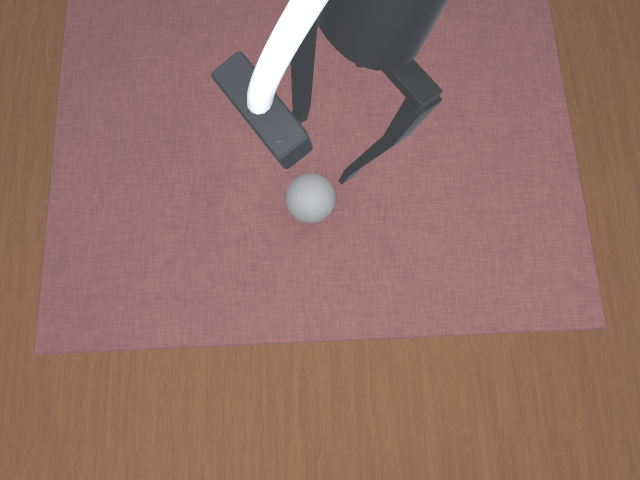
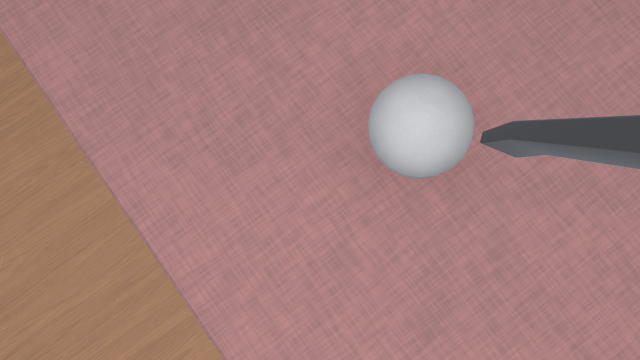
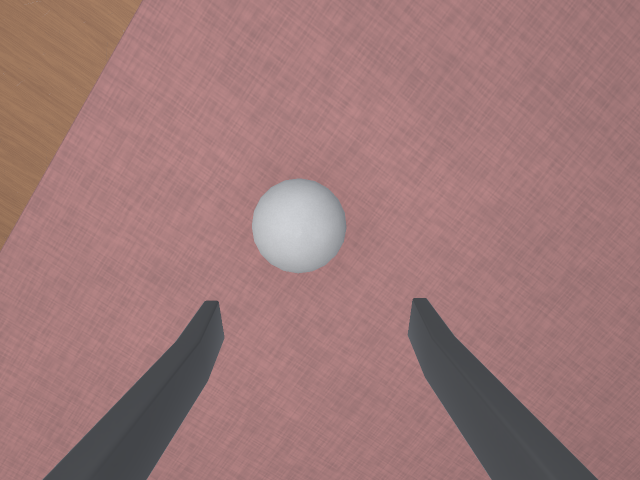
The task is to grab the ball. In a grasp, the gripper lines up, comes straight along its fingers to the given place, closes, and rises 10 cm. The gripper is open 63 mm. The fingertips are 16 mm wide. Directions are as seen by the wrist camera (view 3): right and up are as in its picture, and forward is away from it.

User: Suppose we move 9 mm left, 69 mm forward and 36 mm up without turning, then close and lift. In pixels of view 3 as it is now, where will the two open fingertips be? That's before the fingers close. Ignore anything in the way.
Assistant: (244, 223) and (357, 221)

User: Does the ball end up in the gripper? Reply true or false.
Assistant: true
